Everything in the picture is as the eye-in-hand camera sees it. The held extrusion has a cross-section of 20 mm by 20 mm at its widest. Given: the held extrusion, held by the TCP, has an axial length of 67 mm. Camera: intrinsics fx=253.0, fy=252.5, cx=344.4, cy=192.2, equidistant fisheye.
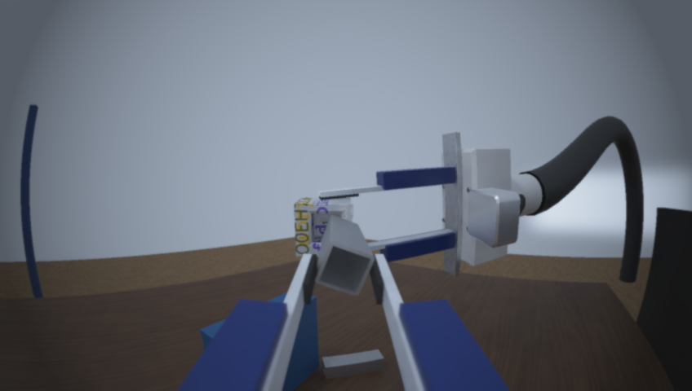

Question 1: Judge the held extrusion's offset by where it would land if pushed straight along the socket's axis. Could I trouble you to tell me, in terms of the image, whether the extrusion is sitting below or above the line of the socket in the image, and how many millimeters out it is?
Below, 2.7 mm

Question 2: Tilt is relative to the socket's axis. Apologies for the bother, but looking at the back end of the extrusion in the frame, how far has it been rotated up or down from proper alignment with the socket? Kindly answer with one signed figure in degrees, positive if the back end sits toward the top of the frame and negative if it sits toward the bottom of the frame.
+2°

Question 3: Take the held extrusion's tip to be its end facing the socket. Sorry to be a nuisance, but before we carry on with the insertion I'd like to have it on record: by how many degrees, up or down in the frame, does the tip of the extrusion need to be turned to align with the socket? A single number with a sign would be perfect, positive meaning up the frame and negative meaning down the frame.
+2°

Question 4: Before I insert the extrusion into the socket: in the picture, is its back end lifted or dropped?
Lifted

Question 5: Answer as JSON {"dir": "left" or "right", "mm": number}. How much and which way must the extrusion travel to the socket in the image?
{"dir": "left", "mm": 9.2}

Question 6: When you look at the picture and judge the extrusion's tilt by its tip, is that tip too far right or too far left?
The tip is too far left.

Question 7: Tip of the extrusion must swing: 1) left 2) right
2

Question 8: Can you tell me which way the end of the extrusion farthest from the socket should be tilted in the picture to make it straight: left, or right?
Left

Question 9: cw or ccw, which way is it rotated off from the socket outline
cw

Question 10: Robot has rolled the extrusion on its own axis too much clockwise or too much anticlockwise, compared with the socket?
clockwise

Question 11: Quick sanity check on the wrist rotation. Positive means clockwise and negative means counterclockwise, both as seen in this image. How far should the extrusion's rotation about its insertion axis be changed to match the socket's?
-21°

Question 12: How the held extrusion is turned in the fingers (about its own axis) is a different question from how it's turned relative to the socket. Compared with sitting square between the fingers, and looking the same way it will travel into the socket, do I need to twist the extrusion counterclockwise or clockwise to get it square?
counterclockwise

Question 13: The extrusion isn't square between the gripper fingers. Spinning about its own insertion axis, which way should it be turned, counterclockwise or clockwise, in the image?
counterclockwise

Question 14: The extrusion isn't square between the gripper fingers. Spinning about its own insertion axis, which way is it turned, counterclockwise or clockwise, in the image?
clockwise
